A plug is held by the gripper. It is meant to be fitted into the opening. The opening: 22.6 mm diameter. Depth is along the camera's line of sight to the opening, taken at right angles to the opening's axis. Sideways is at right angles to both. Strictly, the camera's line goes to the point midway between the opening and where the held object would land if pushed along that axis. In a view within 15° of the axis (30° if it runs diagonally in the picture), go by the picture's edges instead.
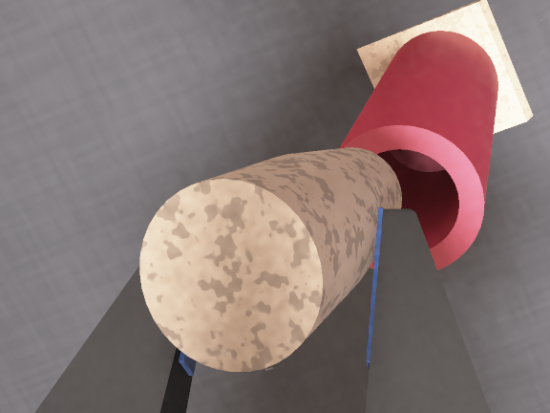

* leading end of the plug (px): [353, 196]
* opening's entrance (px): [402, 202]
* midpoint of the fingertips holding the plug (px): [300, 215]
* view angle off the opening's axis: 25°
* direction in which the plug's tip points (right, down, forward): [0.20, -0.10, 0.98]
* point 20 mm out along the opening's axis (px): [387, 248]
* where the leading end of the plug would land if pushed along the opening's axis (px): [379, 143]
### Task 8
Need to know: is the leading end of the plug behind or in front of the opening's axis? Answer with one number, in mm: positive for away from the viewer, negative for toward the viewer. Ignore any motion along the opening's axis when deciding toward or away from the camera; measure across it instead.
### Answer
-9.9
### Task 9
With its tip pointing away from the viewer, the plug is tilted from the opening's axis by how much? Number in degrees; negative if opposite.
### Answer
7
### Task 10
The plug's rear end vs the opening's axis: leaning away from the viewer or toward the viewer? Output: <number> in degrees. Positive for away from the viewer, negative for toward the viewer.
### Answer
-7
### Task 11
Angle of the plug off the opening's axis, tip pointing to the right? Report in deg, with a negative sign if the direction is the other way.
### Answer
12
